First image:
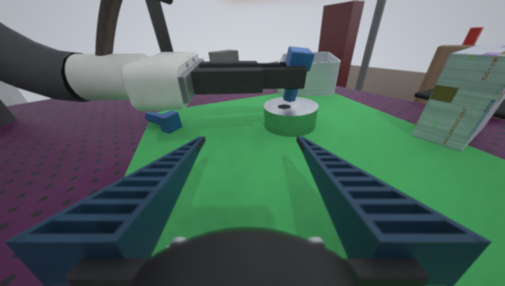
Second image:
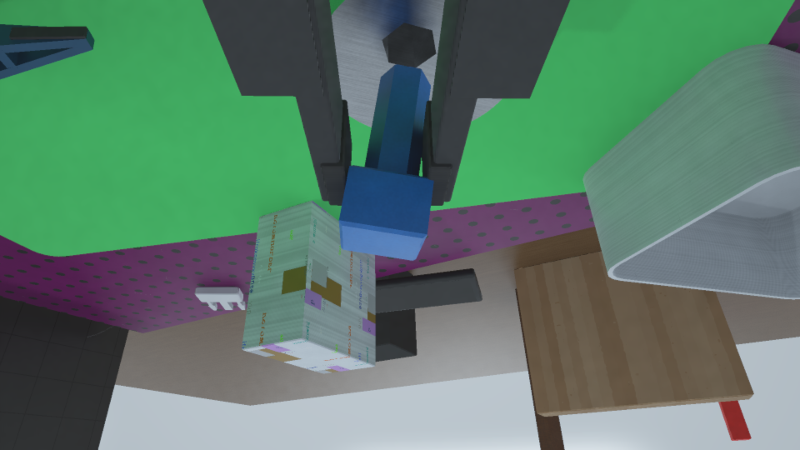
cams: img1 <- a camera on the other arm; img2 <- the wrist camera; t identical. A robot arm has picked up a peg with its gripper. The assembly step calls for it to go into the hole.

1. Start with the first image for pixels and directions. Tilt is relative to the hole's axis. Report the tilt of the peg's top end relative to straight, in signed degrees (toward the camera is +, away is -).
+7°

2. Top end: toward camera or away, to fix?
away

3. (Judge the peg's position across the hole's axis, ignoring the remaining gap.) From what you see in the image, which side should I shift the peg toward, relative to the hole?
The left

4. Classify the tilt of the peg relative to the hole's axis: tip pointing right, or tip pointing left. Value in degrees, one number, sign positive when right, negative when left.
-10

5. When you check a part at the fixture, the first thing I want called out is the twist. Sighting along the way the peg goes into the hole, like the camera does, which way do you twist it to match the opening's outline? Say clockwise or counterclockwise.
clockwise
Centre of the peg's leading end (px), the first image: (288, 99)
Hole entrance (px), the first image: (284, 106)
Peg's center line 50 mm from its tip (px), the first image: (299, 58)
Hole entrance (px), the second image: (409, 46)
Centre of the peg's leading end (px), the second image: (406, 79)
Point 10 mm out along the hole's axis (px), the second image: (410, 68)
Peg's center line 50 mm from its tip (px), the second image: (384, 215)
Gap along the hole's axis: 1.0 cm
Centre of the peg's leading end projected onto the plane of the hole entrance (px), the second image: (405, 59)
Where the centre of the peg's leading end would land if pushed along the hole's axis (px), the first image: (288, 106)
